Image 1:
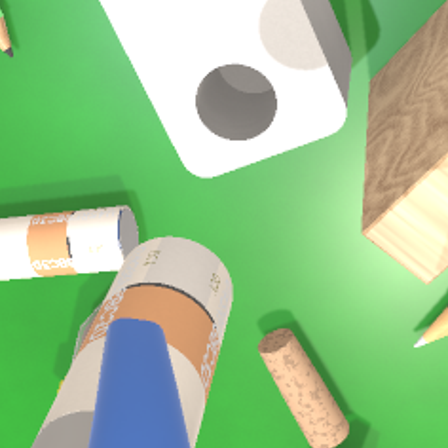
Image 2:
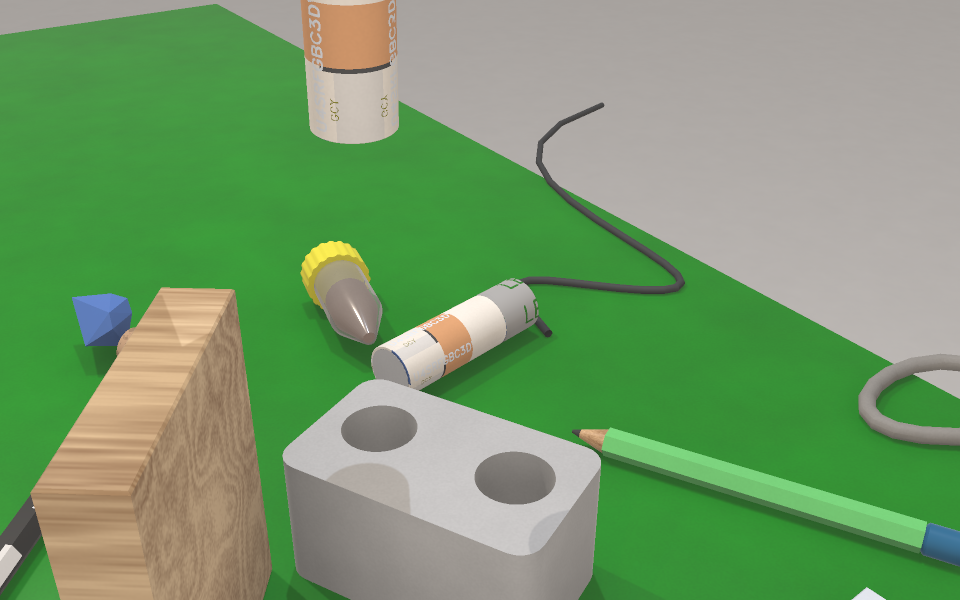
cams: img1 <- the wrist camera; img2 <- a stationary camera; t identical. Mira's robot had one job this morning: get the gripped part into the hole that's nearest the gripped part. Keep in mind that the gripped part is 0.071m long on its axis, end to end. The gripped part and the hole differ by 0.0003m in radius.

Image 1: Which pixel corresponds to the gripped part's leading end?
(175, 287)

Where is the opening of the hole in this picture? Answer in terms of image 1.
(235, 103)

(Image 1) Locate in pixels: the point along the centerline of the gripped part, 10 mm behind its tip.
(164, 316)

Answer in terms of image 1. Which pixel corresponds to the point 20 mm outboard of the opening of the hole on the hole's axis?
(224, 133)

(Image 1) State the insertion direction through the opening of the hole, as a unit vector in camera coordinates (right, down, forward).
[0.23, -0.46, 0.86]

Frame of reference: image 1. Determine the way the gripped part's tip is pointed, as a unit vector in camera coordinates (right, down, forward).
[0.21, -0.42, 0.88]

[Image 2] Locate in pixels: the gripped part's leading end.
(354, 126)

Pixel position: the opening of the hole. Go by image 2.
(379, 428)

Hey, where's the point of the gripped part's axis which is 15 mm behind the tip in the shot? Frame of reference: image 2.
(351, 65)

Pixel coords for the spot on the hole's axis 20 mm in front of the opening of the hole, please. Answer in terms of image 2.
(375, 368)

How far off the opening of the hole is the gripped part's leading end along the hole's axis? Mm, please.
89 mm

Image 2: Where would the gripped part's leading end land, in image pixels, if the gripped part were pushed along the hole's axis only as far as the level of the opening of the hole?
(373, 428)

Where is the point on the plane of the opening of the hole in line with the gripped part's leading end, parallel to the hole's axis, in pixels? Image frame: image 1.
(242, 105)

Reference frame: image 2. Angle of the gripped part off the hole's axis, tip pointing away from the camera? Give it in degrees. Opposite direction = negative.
3

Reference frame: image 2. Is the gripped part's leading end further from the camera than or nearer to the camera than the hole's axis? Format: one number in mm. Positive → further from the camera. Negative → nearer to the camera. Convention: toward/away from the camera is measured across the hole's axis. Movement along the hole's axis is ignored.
0

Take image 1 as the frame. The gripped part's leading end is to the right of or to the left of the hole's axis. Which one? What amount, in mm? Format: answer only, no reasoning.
2 mm right

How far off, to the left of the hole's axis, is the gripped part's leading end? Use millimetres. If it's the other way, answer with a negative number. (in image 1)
-2
